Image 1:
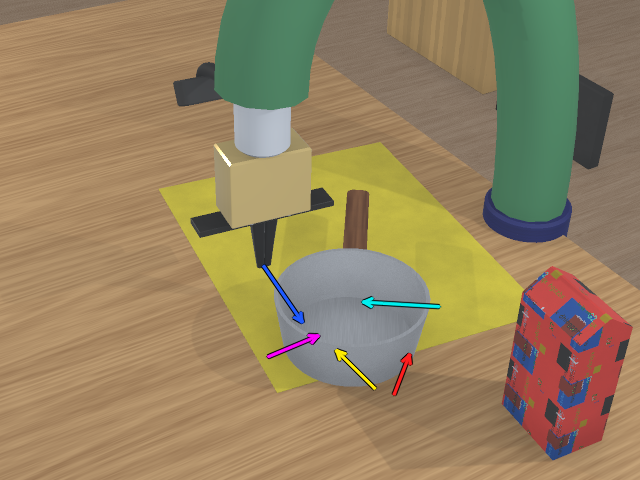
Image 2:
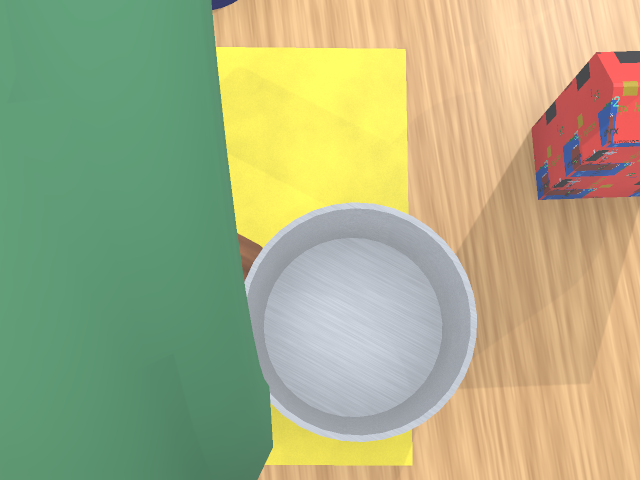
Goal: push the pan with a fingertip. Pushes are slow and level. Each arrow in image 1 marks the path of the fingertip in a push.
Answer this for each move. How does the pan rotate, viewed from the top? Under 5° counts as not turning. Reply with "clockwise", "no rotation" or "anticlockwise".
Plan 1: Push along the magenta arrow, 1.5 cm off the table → no rotation
